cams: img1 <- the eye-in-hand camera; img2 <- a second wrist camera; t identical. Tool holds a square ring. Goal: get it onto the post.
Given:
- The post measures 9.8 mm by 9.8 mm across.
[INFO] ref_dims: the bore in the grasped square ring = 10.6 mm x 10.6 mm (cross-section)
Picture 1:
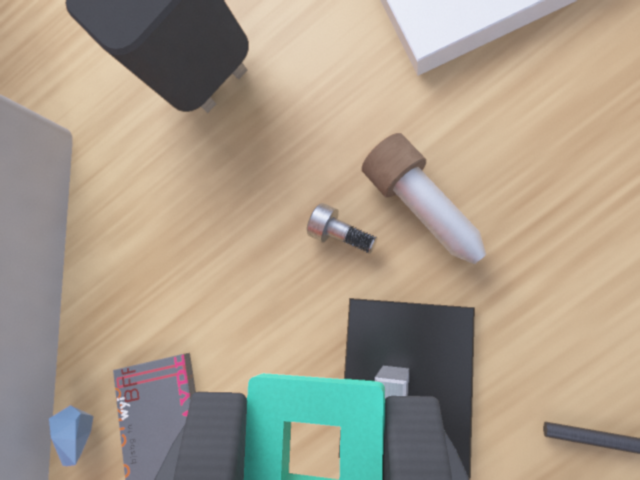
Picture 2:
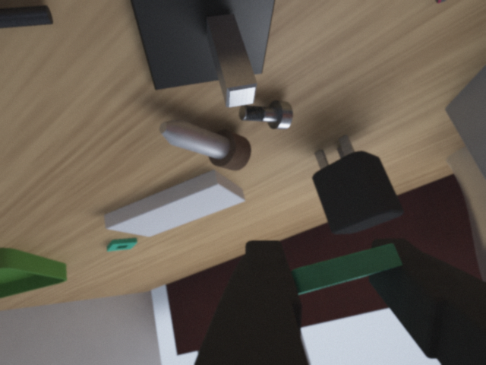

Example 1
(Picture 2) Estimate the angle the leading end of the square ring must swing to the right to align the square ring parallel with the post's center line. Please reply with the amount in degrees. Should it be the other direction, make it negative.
0.0
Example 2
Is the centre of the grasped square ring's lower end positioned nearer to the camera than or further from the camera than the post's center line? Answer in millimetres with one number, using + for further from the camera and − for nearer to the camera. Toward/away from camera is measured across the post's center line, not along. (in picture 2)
3
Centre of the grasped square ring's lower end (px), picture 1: (317,446)
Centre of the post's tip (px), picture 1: (389,395)
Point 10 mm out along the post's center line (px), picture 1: (387,402)
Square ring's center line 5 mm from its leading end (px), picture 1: (310,454)
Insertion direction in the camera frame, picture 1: [0.23, 0.16, 0.96]
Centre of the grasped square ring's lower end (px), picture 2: (329,263)
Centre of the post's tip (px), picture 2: (241,97)
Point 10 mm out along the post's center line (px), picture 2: (249,123)
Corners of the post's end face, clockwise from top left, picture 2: (230,91), (255,87), (252,103), (229,107)
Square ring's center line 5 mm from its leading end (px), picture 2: (336,282)
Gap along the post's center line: 57 mm
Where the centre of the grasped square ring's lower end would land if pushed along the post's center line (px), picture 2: (270,92)
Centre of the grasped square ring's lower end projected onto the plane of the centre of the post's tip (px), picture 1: (358,392)
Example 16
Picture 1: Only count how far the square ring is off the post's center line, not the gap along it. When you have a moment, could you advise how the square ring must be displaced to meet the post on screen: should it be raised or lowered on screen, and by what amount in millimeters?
Lowered, 1 mm
